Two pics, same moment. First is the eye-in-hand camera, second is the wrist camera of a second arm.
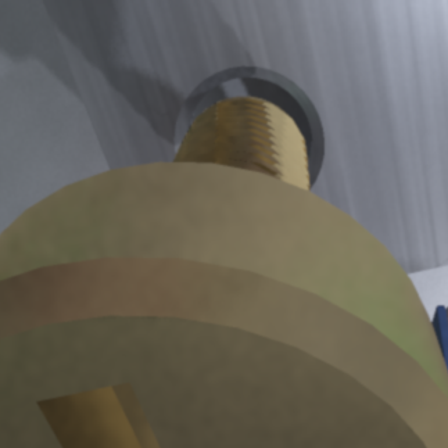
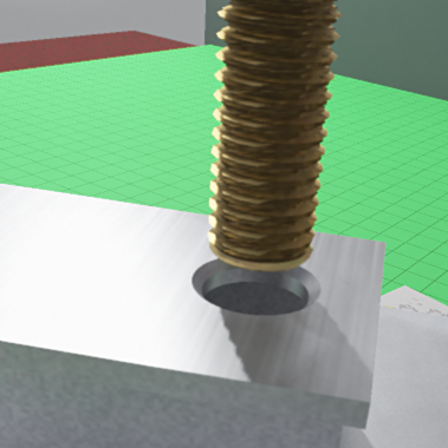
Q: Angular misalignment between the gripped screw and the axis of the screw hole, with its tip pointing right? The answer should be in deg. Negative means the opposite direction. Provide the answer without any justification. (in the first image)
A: 0
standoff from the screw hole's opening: 7 mm
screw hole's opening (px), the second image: (256, 282)
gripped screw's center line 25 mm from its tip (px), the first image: (234, 219)
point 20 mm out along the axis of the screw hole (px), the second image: (264, 184)
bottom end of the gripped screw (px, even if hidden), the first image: (245, 159)
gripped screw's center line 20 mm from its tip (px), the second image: (269, 146)
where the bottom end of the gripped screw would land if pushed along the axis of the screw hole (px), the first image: (248, 146)
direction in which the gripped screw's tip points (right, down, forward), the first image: [0.00, -0.57, 0.82]
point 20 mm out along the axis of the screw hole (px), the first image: (242, 187)
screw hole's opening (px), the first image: (249, 147)
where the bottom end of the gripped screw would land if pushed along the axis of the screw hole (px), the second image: (257, 283)

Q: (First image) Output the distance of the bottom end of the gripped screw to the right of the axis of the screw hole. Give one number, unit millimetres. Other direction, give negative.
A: 0
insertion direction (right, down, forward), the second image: [-0.10, 0.86, 0.50]
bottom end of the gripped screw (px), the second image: (260, 250)
